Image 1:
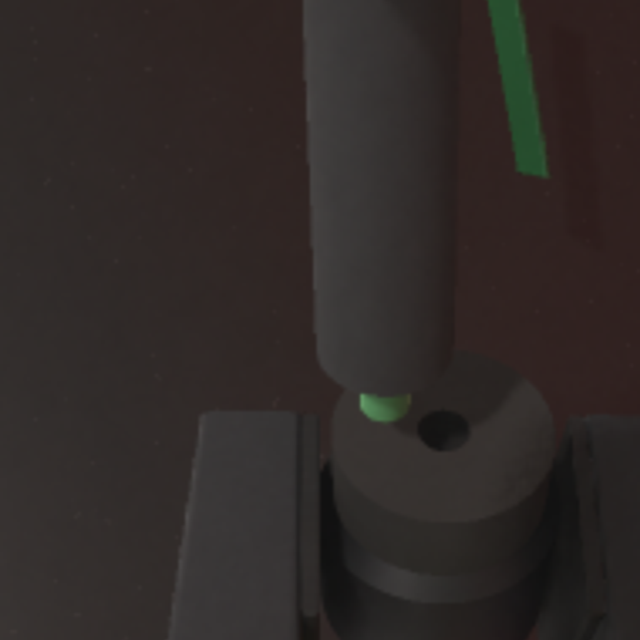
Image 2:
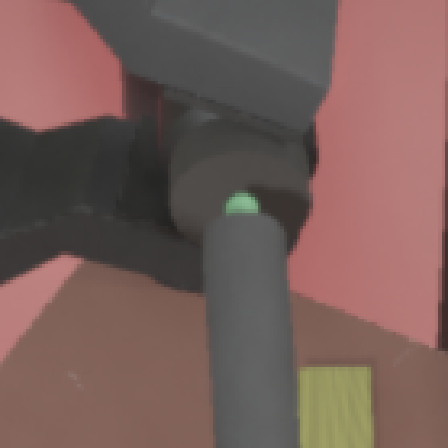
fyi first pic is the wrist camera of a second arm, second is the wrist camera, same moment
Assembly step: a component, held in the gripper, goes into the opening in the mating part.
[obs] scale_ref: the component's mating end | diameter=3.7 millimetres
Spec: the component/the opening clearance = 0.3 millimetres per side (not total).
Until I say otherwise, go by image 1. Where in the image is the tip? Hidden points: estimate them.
[385, 403]
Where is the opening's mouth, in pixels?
[443, 430]
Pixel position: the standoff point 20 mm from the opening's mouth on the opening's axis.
[457, 240]
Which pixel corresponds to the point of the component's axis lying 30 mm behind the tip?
[382, 62]
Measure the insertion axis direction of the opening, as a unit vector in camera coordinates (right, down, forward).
[0.03, 0.57, 0.82]
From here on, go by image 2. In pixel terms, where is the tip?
[241, 205]
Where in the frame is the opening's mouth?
[241, 205]
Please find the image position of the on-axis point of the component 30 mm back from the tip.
[254, 401]
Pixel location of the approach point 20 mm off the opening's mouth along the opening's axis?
[247, 323]
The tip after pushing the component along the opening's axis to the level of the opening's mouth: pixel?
[239, 175]
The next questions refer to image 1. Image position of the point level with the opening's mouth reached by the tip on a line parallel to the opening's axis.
[384, 450]
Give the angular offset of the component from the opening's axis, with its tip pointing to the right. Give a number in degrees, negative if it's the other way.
0.8
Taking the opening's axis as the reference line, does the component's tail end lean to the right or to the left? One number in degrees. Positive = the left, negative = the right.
0.8
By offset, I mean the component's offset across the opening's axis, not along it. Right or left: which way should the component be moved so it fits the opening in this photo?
right
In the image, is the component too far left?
Yes
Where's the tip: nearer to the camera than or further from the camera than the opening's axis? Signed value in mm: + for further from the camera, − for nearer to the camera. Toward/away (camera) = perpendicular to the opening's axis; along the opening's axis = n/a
-2.3
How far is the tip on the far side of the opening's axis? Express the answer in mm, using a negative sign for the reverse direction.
-2.3
